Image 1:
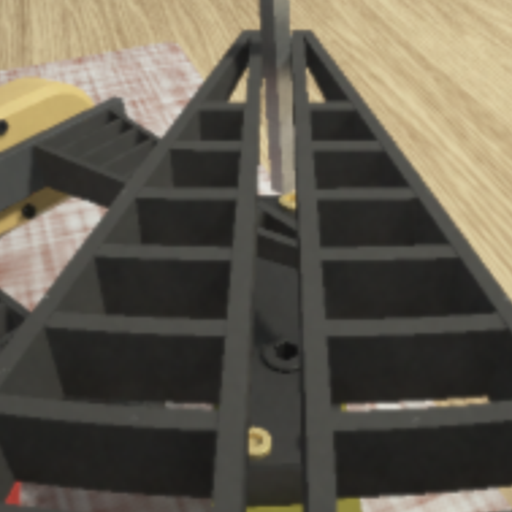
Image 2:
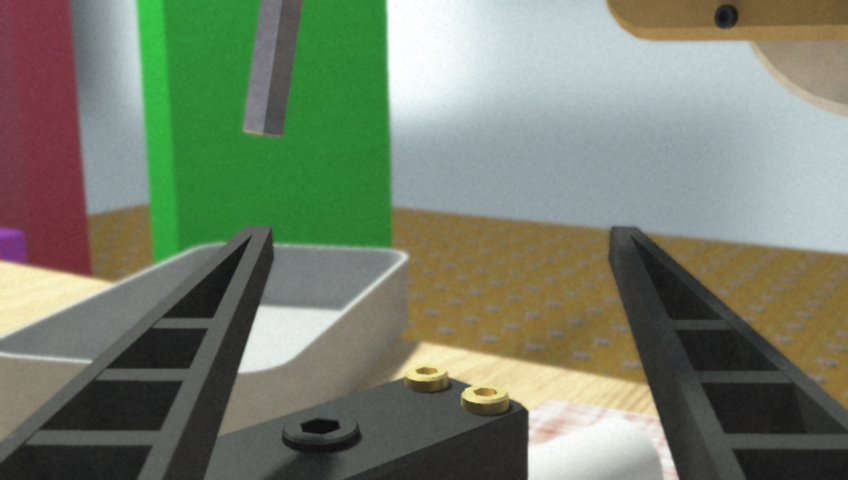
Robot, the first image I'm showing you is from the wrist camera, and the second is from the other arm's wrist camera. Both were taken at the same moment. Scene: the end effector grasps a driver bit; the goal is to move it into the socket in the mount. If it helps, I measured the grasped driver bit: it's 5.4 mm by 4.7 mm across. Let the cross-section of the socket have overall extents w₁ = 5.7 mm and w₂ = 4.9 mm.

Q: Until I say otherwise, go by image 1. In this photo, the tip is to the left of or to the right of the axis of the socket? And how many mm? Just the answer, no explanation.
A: left, 1.0 mm
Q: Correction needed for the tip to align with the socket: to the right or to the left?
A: right
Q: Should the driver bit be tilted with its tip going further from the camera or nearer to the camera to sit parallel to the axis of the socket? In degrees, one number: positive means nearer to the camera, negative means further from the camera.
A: 11
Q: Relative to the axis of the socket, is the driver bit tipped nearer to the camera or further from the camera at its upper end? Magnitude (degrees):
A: nearer, 11°
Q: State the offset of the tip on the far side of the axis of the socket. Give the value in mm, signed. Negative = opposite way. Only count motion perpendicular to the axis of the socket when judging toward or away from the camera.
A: 7.3
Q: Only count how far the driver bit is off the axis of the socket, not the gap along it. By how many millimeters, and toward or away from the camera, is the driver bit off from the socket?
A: 7.3 mm away from the camera.
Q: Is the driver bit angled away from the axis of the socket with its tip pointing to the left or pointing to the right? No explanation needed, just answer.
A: right
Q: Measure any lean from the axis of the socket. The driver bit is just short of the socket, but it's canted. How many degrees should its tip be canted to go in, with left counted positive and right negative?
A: +2°
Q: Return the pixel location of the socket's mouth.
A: (285, 350)
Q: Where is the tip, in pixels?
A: (283, 185)
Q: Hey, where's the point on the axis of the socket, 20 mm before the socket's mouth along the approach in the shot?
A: (287, 285)
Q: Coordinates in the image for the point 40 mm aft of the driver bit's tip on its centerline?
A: (274, 10)
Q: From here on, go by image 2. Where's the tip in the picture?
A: (262, 134)
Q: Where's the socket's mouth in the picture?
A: (320, 425)
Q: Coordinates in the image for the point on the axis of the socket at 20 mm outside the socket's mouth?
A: (315, 279)
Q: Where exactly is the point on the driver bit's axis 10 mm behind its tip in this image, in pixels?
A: (274, 50)
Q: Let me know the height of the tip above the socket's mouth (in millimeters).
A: 39.2 mm
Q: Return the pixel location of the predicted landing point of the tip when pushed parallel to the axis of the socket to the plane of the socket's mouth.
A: (276, 442)
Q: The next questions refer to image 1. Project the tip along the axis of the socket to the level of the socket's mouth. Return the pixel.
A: (281, 326)
